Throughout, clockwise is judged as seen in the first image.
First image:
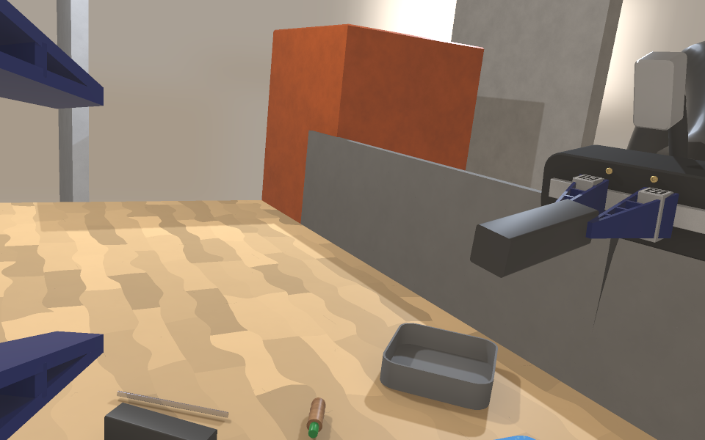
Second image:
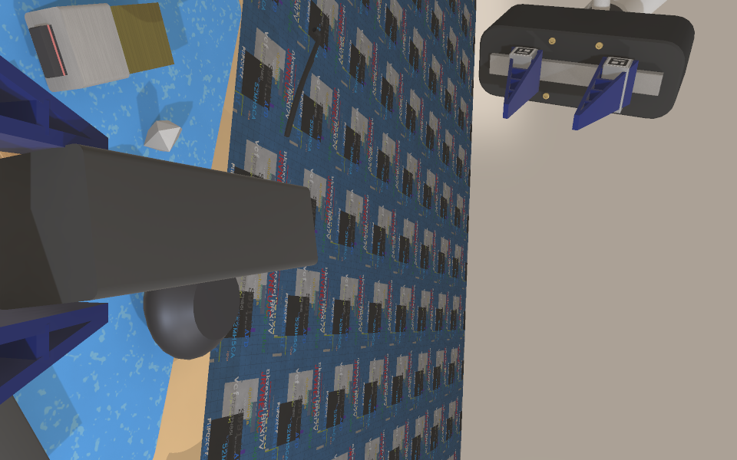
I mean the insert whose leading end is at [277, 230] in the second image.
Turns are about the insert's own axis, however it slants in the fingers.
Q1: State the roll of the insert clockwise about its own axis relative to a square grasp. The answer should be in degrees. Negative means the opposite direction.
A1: 7.2
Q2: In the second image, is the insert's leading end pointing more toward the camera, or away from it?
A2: Away
